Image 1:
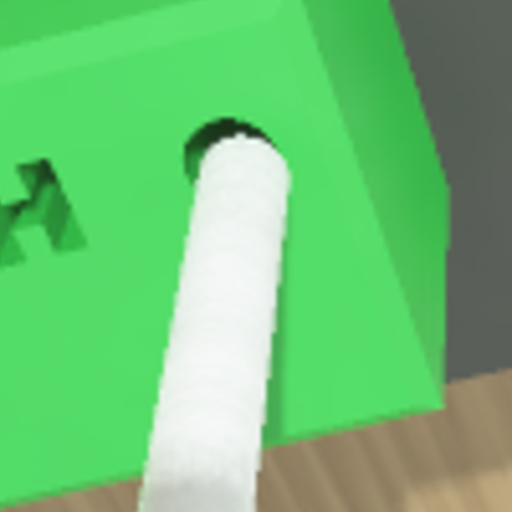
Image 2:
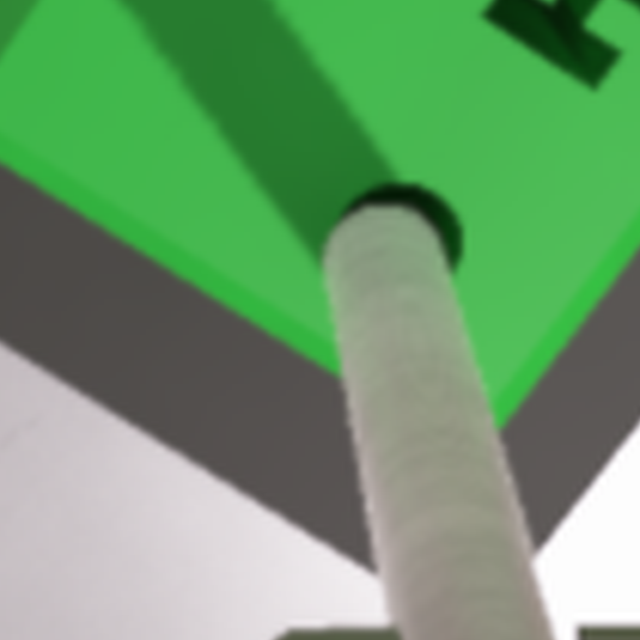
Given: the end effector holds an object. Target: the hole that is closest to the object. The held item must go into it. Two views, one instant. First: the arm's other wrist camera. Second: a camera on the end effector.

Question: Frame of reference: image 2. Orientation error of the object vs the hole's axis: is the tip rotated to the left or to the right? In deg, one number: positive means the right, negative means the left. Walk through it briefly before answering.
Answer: Tip at (383, 262)
30 mm back along its center line: (432, 468)
If it were straight, that would be at (442, 459)
The difference has a component of 12.5 px to the left
At about 21.74 px/mm, that's 12.5 / 21.74 = 0.6 mm
Its rear end leans asin(0.6 / 30) = 1° that way, so its tip points to the right
Final answer: +1

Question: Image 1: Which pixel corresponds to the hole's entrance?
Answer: (231, 163)

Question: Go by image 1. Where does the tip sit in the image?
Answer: (244, 177)

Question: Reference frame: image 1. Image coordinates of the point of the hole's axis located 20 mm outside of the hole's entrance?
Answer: (204, 296)

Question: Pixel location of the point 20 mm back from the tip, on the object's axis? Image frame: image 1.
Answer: (225, 312)

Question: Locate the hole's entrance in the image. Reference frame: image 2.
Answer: (398, 244)

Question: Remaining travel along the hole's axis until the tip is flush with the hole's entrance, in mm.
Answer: 1.8 mm

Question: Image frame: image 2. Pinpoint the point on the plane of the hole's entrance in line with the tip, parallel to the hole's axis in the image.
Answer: (380, 252)

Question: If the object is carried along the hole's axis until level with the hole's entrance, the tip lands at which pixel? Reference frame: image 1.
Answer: (246, 166)

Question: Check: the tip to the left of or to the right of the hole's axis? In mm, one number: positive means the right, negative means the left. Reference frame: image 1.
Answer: +1.1
